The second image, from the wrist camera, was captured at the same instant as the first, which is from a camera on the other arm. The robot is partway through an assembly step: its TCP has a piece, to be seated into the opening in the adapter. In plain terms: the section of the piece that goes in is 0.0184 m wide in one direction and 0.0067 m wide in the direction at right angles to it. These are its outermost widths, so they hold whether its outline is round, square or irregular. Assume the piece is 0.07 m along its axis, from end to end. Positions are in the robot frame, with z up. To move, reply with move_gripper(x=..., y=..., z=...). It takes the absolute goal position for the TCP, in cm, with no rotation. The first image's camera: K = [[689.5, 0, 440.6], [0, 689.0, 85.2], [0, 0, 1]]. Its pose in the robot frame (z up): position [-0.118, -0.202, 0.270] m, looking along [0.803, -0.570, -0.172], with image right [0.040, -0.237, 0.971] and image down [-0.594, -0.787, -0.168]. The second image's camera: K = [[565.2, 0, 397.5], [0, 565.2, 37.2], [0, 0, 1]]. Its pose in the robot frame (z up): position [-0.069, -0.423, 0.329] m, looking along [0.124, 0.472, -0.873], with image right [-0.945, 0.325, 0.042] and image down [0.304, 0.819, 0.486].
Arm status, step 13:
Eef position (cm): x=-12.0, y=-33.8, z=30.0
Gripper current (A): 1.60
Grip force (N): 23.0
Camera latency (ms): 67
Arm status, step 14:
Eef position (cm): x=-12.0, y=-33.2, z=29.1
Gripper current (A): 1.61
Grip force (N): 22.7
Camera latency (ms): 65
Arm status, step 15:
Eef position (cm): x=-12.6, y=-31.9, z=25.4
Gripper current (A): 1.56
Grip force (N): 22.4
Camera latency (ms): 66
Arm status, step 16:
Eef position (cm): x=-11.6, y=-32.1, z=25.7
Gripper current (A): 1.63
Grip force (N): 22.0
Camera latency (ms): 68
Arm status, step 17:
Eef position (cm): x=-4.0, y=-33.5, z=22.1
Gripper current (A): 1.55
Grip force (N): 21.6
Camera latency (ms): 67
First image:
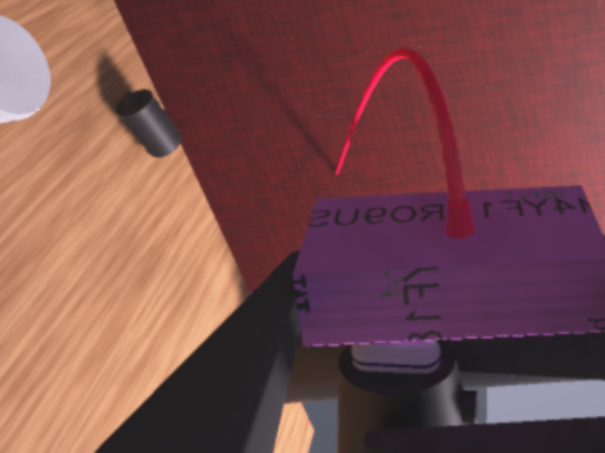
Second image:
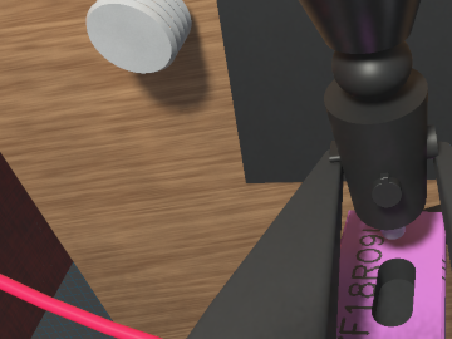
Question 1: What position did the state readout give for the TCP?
x=-4.0, y=-33.5, z=22.1
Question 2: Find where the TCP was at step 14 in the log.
x=-12.0, y=-33.2, z=29.1
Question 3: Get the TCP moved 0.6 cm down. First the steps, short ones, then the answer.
Now at x=-4.0, y=-33.5, z=22.1
Move by x=0.0, y=0.0, z=-0.6
x: -4.0 + 0.0 = -4.0
y: -33.5 + 0.0 = -33.5
z: 22.1 - 0.6 = 21.5
Answer: move_gripper(x=-4.0, y=-33.5, z=21.5)
